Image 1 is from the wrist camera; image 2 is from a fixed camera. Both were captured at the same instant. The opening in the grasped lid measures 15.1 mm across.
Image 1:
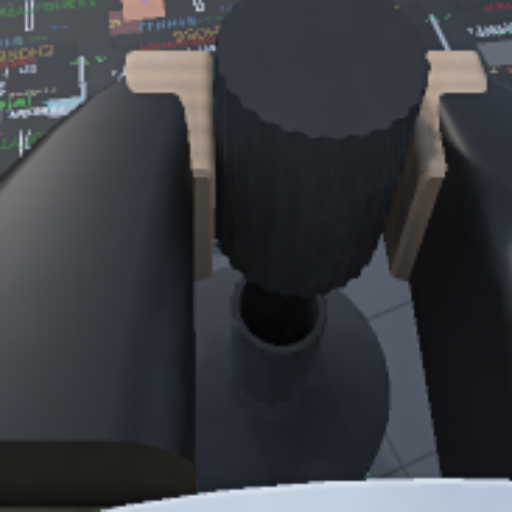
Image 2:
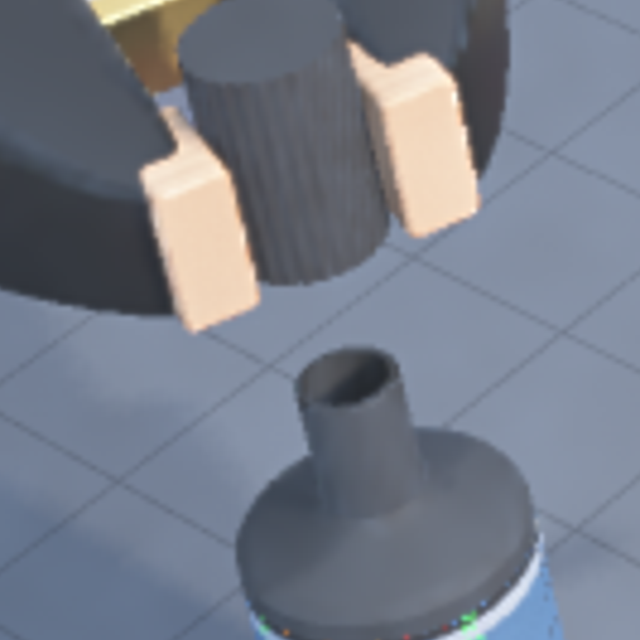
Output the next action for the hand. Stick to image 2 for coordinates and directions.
It's lined up and straight, so slide it straight on.
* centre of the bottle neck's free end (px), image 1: (278,305)
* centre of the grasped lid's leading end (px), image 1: (294,215)
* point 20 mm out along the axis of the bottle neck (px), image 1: (291,229)
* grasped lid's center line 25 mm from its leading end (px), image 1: (316,78)
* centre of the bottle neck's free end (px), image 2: (346,378)
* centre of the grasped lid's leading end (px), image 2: (309,235)
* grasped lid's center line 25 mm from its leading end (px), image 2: (266,63)
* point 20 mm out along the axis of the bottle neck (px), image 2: (313,247)
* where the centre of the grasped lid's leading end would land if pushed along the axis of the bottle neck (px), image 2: (346,381)
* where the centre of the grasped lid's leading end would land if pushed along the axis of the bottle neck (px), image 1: (280,302)
